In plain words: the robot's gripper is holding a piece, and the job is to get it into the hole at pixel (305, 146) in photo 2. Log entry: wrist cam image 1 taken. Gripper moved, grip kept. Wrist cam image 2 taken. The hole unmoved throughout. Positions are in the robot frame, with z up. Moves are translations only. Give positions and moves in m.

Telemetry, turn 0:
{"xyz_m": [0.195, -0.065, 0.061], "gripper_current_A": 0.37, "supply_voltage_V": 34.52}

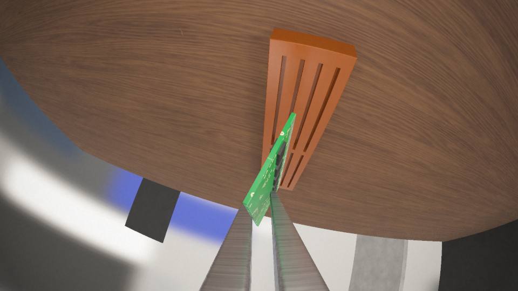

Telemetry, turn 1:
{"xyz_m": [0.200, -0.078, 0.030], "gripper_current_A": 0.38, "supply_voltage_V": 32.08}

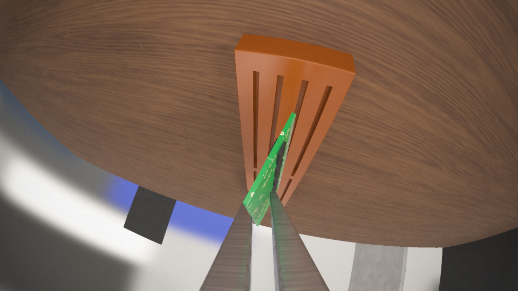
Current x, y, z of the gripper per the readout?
[0.200, -0.078, 0.030]
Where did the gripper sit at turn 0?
[0.195, -0.065, 0.061]
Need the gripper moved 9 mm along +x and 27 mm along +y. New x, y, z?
[0.209, -0.051, 0.030]
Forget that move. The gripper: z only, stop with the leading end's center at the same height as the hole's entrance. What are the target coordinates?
[0.200, -0.078, 0.015]
